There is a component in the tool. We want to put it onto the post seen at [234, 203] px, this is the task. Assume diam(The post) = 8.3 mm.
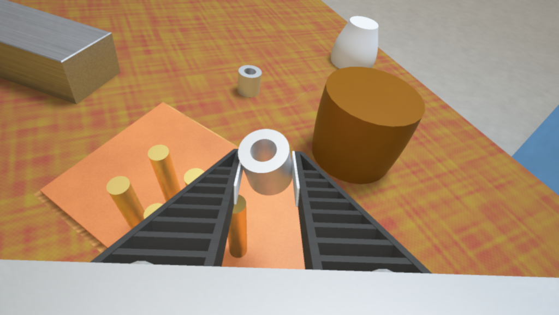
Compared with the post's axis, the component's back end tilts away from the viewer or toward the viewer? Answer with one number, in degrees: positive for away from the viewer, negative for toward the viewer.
-7
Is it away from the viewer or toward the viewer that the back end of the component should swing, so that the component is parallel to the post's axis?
Away
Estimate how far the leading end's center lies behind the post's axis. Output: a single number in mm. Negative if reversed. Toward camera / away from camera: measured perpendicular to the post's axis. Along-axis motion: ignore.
9
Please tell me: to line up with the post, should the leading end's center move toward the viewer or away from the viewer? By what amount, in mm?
9 mm toward
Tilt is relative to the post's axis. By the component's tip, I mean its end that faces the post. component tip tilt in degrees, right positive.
10
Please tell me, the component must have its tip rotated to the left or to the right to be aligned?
To the left.
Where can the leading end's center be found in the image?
(270, 175)
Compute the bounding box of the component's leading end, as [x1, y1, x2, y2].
[247, 155, 292, 195]
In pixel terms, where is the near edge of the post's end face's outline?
(234, 213)
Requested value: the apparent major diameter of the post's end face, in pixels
23
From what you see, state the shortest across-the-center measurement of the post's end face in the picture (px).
19
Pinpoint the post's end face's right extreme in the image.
(246, 203)
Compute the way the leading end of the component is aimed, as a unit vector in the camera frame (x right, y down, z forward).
[0.11, 0.51, 0.85]
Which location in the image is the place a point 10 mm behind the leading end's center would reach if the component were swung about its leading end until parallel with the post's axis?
(271, 158)
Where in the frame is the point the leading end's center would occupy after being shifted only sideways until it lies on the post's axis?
(234, 195)
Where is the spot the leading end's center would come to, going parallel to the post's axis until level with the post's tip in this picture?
(269, 182)
